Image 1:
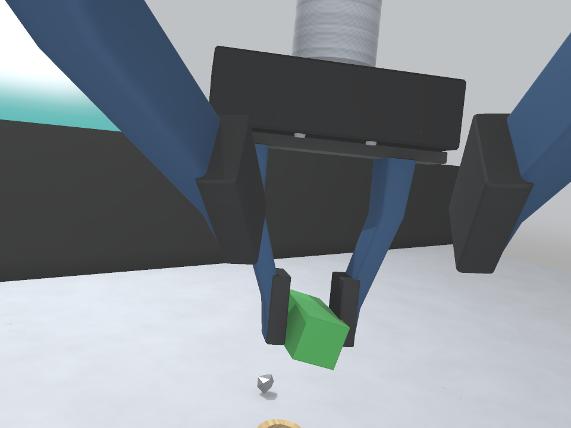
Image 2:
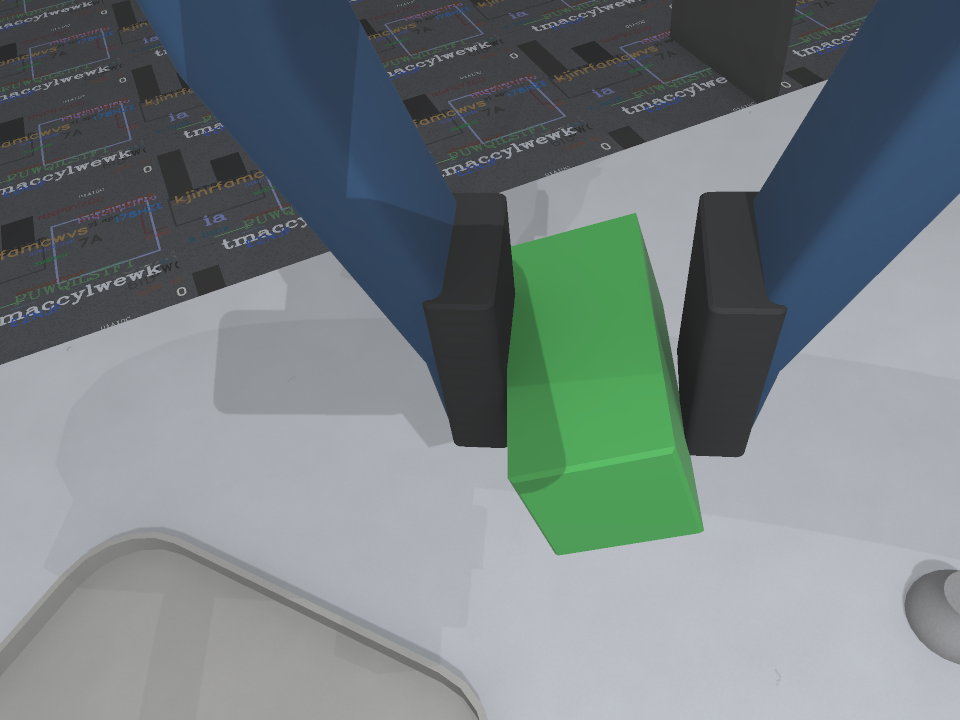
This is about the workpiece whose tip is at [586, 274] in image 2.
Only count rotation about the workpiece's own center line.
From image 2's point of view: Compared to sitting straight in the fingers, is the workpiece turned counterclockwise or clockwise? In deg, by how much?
15° counterclockwise
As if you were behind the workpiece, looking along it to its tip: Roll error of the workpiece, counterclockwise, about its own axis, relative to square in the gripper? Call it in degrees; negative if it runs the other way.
15
